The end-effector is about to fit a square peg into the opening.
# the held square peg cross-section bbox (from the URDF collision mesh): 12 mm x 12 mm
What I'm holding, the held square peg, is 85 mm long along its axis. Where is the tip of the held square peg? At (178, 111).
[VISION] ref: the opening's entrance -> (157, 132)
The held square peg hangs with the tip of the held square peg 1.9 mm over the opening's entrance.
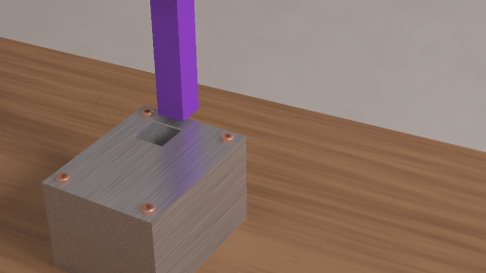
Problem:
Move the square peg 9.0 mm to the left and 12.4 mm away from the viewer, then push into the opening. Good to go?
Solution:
Not yet. That move goes the wrong way. Shift the square peg 9.0 mm to the left and 12.4 mm toward the viewer. Then slide it straight in.
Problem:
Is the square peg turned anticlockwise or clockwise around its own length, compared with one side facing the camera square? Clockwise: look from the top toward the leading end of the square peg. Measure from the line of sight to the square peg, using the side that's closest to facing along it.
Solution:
Clockwise
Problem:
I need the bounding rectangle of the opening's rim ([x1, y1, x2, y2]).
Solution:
[133, 120, 181, 145]
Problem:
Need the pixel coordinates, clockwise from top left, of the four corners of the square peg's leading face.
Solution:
(158, 114), (173, 101), (198, 108), (183, 121)
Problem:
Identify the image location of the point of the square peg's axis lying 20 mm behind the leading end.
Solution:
(176, 68)
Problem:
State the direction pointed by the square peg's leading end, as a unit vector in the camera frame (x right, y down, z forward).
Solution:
[0.00, 0.83, 0.56]
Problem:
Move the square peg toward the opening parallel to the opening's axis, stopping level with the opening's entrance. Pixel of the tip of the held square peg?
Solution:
(178, 115)
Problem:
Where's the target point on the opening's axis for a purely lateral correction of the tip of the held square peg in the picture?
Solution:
(157, 128)
